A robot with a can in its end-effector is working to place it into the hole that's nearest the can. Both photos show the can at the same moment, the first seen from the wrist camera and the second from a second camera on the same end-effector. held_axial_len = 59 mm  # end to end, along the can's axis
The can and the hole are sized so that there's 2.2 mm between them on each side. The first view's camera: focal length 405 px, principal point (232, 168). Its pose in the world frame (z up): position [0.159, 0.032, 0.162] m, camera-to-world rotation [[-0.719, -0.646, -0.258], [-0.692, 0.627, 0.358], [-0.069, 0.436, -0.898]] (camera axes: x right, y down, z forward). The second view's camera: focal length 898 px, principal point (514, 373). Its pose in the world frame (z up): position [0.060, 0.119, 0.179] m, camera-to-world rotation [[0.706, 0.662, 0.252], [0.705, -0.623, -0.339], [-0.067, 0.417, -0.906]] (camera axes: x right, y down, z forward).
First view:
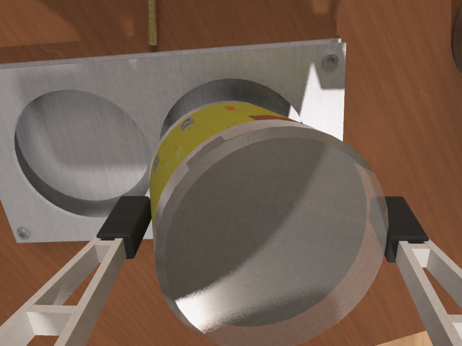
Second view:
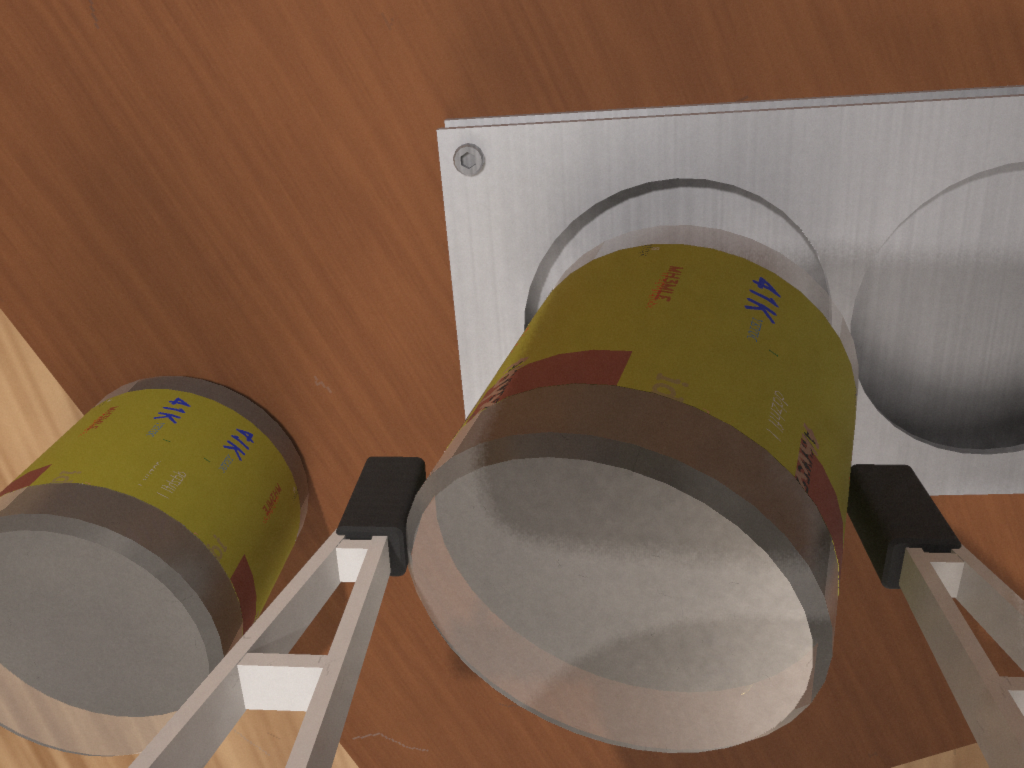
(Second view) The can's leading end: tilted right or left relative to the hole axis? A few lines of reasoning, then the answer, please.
Leading end at (690, 365)
50 mm back along its center line: (617, 567)
If it were straight, that would be at (735, 528)
The difference has a component of 126.1 px left
At about 7.76 px/mm, that's 126.1 / 7.76 = 16.2 mm
Its back end leans asin(16.2 / 50) = 19° that way, so its leading end points right
=> right
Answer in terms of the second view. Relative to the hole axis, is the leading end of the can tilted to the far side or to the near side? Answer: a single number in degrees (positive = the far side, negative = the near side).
-5
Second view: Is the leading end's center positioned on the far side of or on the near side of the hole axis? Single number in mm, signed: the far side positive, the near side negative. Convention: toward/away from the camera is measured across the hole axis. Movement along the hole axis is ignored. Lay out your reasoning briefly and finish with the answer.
The second view: leading end at (690, 365), hole at (675, 330)
The first view: leading end at (227, 177), hole at (232, 152)
Let g be the gap along the axis, d the offset away from the second view's camera, and s the offset to the right in the second view
s ≈ 1.0 mm
In the second view it looks 6.7 mm out along the axis: 0.39 g + 0.92 d - 0.01 s = 6.7
In the first view it looks 9.4 mm out along the axis: 0.41 g - 0.81 d + 0.42 s = 9.4
Solving: g = 19.8 mm, d = -1.1 mm
=> -1.1
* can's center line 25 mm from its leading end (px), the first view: (244, 200)
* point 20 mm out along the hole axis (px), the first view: (229, 174)
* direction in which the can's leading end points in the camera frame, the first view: [-0.22, -0.25, 0.94]
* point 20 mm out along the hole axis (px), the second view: (686, 372)
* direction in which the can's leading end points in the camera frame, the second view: [0.35, -0.55, 0.76]
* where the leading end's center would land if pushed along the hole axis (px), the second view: (679, 323)
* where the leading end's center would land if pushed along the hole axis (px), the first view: (231, 155)
